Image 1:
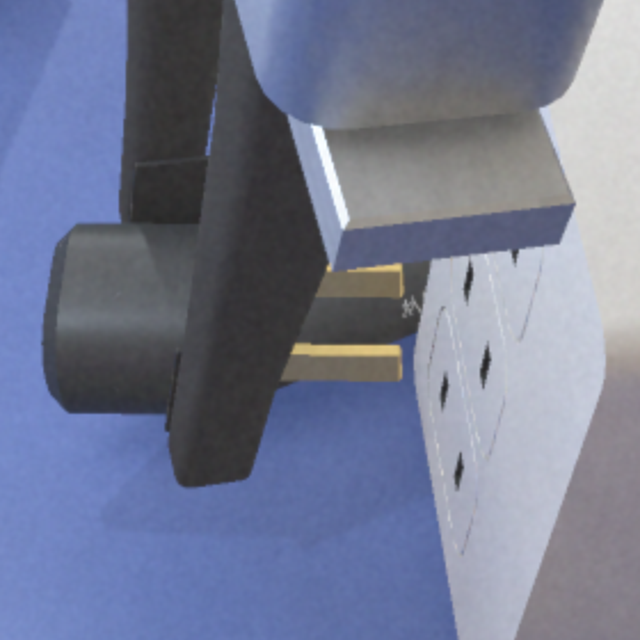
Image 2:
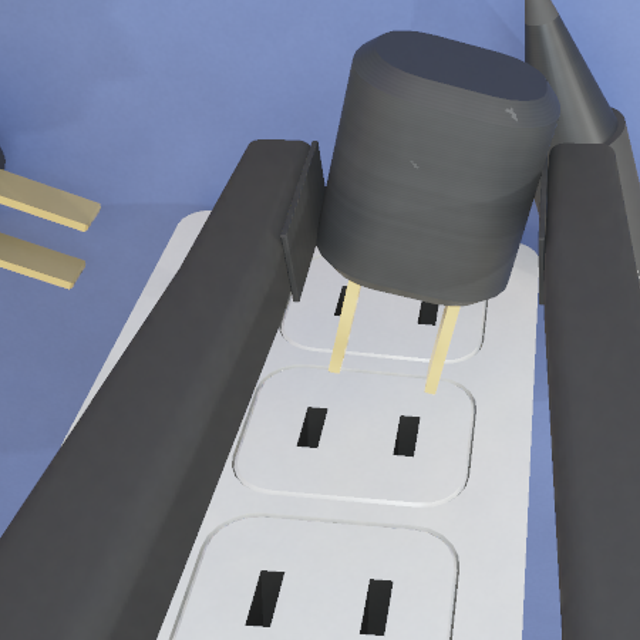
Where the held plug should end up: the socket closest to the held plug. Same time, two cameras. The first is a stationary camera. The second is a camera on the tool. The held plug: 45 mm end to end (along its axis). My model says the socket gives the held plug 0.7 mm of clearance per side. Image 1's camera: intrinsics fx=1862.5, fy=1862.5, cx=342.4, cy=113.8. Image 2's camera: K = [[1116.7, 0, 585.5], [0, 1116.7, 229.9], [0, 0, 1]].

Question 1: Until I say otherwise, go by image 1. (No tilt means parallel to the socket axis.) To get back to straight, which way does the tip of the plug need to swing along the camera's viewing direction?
Away from the camera

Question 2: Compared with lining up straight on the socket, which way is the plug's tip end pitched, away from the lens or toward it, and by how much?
Toward the lens, 10°

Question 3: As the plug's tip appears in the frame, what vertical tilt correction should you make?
Tip tilted up

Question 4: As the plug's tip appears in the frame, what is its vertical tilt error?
Tip tilted down

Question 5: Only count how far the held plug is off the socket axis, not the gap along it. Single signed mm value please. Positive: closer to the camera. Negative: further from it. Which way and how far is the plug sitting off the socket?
-3.6

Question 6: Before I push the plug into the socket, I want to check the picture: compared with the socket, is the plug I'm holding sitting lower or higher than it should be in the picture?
higher

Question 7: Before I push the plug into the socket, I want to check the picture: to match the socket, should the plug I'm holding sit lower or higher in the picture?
lower

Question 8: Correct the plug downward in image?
Yes
